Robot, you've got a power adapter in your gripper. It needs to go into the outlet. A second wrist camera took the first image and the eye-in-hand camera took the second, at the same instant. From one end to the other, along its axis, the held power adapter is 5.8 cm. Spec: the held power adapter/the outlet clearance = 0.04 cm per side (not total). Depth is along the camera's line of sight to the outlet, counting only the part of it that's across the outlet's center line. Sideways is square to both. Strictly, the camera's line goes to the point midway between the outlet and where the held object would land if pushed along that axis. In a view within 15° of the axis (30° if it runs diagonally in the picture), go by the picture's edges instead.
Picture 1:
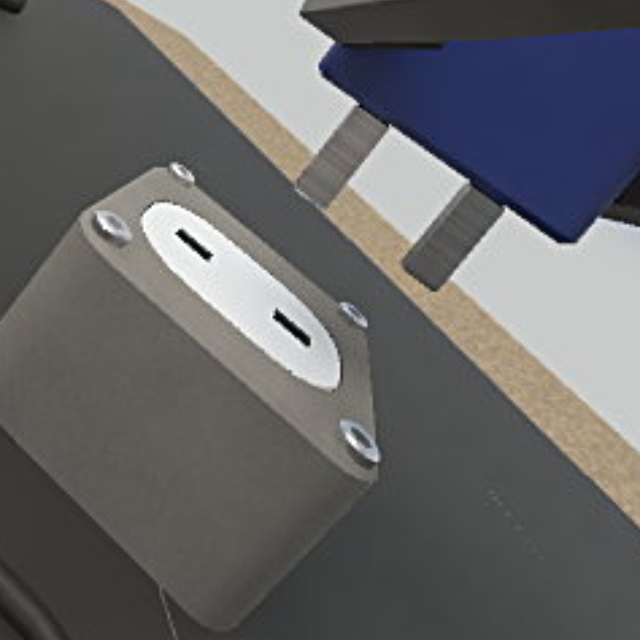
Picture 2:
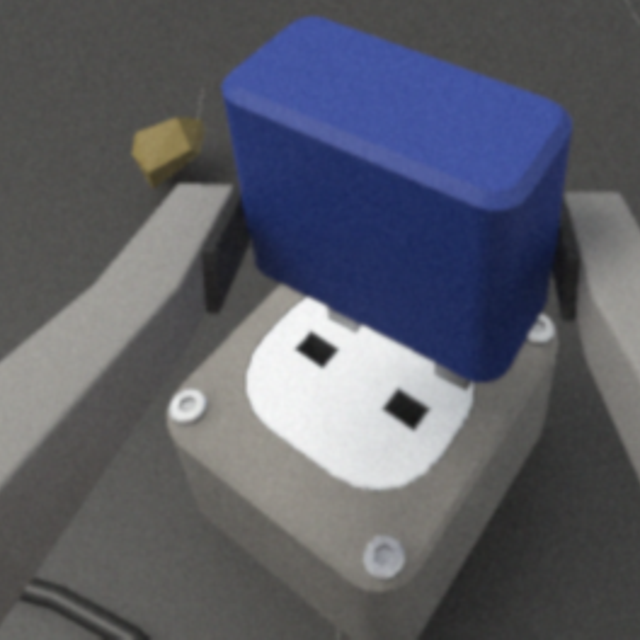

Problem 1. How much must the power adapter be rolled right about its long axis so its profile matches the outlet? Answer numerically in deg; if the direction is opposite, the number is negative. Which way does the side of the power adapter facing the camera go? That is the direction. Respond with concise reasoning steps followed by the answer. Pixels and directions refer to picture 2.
Across its leading end, its midline runs from (333, 312) to (471, 383)
Matched to the outlet, that would run from (337, 308) to (468, 389)
So it's rolled about 4° right
=> -4
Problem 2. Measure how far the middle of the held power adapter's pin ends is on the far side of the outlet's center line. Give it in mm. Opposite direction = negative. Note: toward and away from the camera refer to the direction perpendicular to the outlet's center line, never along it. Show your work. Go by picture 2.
Picture 2: leading end at (400, 347), outlet at (360, 378)
Picture 1: leading end at (361, 237), outlet at (242, 285)
Let g be the gap along the axis, d the offset away from picture 2's camera, and s the offset to the right in picture 2
s ≈ 7.7 mm
In picture 2 it looks 4.2 mm out along the axis: 0.49 g + 0.87 d - 0.04 s = 4.2
In picture 1 it looks 19.7 mm out along the axis: 0.95 g + 0.22 d + 0.22 s = 19.7
Solving: g = 20.4 mm, d = -6.3 mm
=> -6.3
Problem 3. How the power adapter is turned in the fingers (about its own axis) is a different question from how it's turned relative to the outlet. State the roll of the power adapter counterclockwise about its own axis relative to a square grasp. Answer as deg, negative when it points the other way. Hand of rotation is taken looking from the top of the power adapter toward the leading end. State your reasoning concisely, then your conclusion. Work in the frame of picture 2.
Across its leading end, its midline runs from (333, 312) to (471, 383)
Square in the fingers, that would run from (319, 345) to (481, 348)
So it's rolled about 29° clockwise
=> -29
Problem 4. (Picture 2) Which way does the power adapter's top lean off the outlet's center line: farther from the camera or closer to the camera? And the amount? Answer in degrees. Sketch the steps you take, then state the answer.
If it were straight, the power adapter would be seen about 31° from end-on
It's seen about 34° from end-on
Its top leans 34 - 31 = 3° farther from the camera, so its leading end points closer to the camera
=> Farther, 3°
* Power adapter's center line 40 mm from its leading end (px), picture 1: (513, 48)
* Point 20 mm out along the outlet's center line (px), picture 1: (312, 201)
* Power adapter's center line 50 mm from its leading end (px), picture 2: (394, 136)
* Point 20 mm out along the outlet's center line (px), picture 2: (355, 320)
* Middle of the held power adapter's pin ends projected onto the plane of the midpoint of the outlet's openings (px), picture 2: (402, 405)
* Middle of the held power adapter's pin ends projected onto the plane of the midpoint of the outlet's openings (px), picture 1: (287, 323)
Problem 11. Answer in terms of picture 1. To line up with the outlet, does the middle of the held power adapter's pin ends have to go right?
No
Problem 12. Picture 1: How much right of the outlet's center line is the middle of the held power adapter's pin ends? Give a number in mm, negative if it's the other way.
+9.9
